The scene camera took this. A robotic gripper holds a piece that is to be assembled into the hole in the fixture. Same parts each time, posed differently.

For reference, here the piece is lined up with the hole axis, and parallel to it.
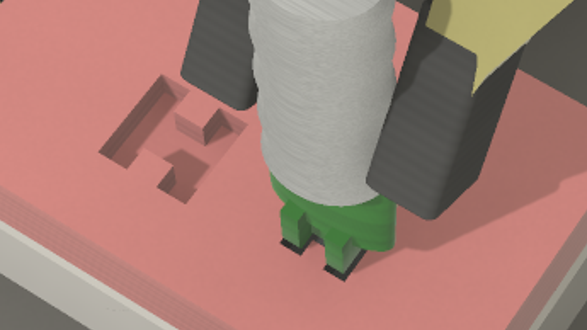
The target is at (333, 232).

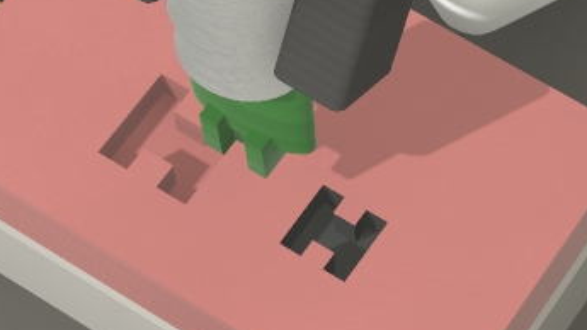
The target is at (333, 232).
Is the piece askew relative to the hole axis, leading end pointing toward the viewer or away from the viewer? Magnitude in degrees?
1 degree toward

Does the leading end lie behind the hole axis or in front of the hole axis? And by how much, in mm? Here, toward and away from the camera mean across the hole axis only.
9.8 mm behind
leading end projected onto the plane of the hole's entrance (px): (261, 175)

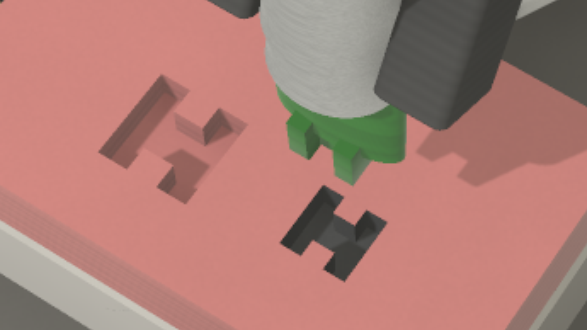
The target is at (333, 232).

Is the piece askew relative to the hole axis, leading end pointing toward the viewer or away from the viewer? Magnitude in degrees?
2 degrees away

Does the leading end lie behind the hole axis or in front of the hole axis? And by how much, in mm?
4.5 mm behind
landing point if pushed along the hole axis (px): (345, 202)

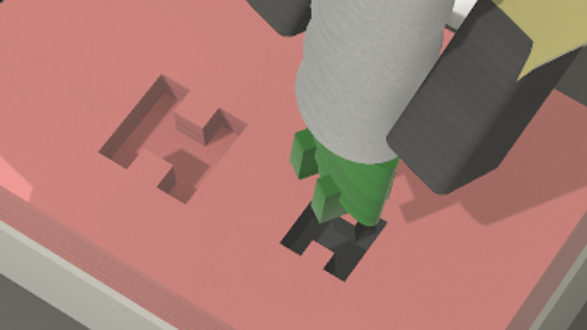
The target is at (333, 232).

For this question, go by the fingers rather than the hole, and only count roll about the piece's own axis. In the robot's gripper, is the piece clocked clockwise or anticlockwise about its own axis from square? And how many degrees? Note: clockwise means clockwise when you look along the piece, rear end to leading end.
18 degrees clockwise

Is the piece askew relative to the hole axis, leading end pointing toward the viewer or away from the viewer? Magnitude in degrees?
1 degree away

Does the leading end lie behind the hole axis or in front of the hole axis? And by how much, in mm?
1.5 mm behind
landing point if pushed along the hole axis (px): (340, 222)

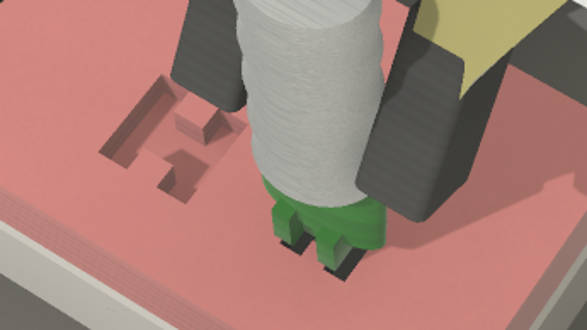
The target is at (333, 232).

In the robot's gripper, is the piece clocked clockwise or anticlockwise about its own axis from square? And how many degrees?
0 degrees

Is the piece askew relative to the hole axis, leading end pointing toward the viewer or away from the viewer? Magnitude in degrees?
1 degree away

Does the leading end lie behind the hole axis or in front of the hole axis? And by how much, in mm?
0.9 mm behind
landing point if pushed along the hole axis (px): (325, 227)

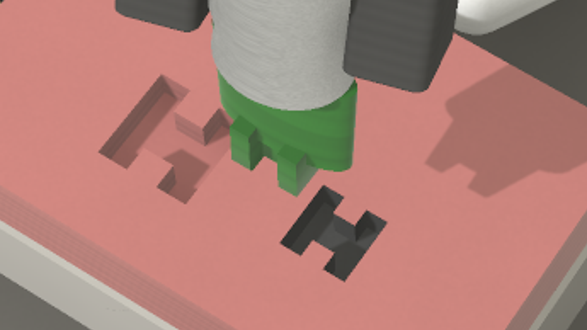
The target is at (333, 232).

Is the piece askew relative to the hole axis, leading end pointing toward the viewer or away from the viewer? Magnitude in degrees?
3 degrees toward

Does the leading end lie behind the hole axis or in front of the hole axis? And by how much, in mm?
1.2 mm in front
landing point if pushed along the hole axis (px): (294, 243)
